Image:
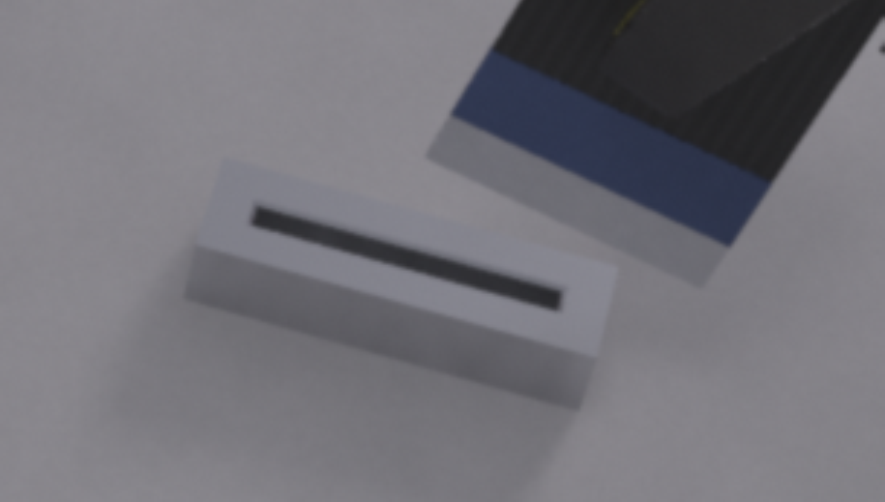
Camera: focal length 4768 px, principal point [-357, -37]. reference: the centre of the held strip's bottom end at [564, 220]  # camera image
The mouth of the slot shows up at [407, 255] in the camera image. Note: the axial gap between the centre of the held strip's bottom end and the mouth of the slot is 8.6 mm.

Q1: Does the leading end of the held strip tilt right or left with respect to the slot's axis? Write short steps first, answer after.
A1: Leading end at [564, 220]
10 mm back along its center line: [632, 114]
If it were straight, that would be at [593, 126]
The difference has a component of 34.8 px right
At about 15.13 px/mm, that's 34.8 / 15.13 = 2.3 mm
Its back end leans asin(2.3 / 10) = 13° that way, so its leading end points left
Answer: left

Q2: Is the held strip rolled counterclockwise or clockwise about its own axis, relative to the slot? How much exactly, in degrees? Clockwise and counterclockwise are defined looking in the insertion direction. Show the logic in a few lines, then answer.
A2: Across its leading end, its midline runs from [426, 155] to [702, 285]
Matched to the slot, that would run from [426, 153] to [701, 287]
So it's rolled about 1° counterclockwise
Answer: counterclockwise, 1 deg

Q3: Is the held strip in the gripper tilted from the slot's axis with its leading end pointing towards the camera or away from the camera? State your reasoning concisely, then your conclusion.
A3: If it were straight, the held strip would be seen about 42° from end-on
It's seen about 59° from end-on
Its back end leans 59 - 42 = 17° away from the camera, so its leading end points towards the camera
Answer: towards

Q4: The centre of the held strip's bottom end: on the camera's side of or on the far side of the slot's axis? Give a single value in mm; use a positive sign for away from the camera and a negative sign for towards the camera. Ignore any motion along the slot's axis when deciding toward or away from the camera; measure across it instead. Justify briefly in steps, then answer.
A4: Leading end at [564, 220], slot at [407, 255]
Gap along the axis ≈ 8.6 mm
Pushed straight in, it lands at [539, 298]
Its miss has a component of 3.5 px towards the camera
Scale that way ≈ 10.79 px/mm
Offset = 3.5 / 10.79 = 0.3 mm
Answer: -0.3

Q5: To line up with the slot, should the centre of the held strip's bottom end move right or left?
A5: left

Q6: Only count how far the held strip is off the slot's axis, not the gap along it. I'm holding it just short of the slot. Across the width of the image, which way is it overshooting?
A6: To the right.

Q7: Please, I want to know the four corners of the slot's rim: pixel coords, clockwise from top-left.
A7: [258, 203], [563, 288], [558, 309], [252, 222]

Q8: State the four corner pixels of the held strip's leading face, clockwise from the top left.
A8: [426, 151], [702, 282], [701, 289], [425, 158]
